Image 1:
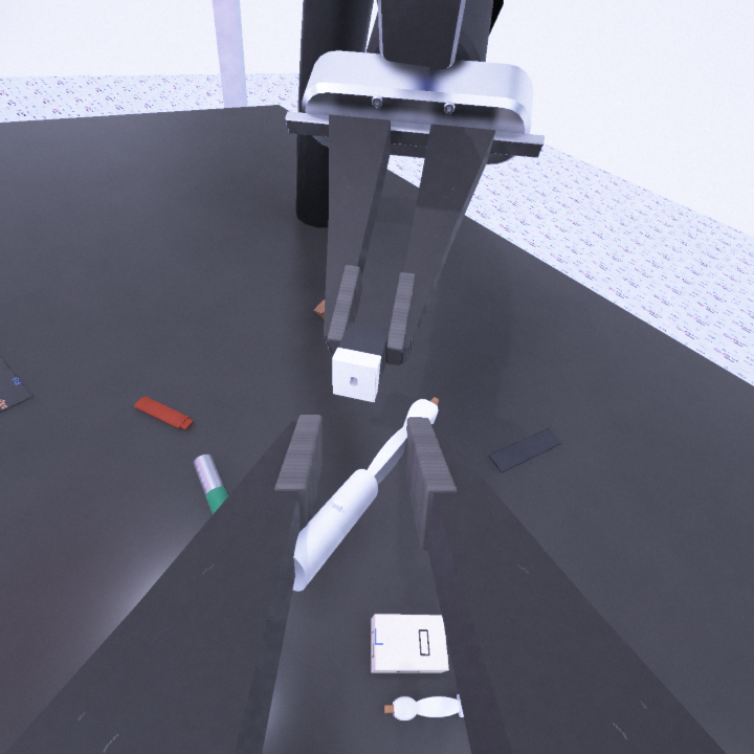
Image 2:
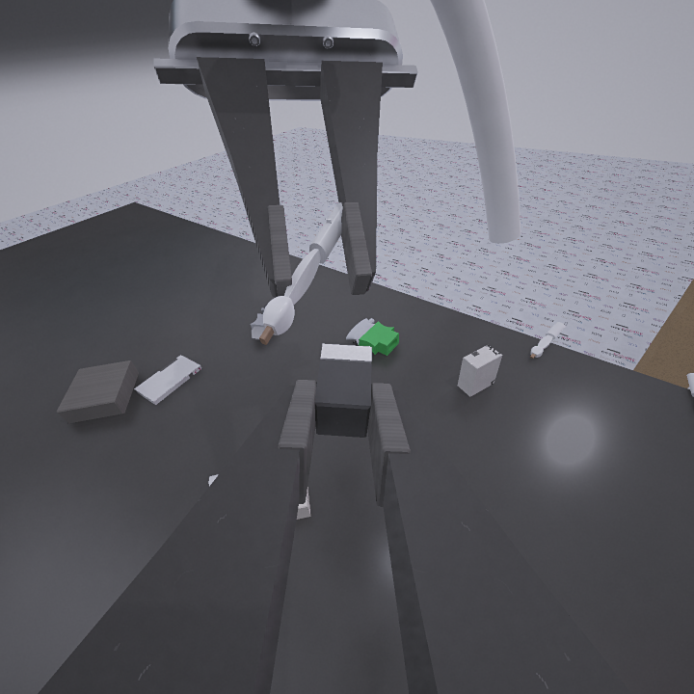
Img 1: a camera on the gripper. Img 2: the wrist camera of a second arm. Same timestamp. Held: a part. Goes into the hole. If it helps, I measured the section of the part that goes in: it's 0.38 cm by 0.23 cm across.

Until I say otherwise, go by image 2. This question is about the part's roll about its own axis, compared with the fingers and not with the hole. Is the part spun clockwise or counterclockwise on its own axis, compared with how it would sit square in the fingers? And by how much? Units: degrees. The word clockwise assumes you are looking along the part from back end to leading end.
Unclear from this view: somewhere between 27 deg clockwise and 3 deg counterclockwise. I'd look again from closer, or from another side.
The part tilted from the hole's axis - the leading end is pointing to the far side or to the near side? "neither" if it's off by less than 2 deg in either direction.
far side
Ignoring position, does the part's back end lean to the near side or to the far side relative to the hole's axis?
near side
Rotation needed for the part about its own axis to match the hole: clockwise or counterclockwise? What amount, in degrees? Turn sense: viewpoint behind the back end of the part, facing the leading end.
Can't tell exactly from this view: somewhere between 10 deg clockwise and 20 deg counterclockwise. I'd look again from closer, or from another side.
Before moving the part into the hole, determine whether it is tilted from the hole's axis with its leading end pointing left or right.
left
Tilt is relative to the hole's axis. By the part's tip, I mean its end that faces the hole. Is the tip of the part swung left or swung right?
It's swung left.
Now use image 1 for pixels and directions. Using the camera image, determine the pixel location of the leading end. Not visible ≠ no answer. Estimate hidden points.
(435, 402)
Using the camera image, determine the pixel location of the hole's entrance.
(353, 381)
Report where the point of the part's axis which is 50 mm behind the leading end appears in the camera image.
(356, 495)
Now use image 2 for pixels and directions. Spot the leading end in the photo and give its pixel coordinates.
(262, 341)
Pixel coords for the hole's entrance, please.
(346, 361)
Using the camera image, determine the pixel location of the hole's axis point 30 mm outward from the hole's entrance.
(350, 305)
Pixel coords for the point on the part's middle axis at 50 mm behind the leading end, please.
(321, 247)
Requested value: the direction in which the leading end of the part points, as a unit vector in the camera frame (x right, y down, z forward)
[-0.37, 0.79, -0.49]
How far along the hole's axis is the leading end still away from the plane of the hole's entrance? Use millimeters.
4.6 mm
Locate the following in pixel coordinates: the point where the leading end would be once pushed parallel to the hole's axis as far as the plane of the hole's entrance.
(260, 351)
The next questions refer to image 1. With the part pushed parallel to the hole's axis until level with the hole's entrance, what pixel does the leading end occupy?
(436, 393)
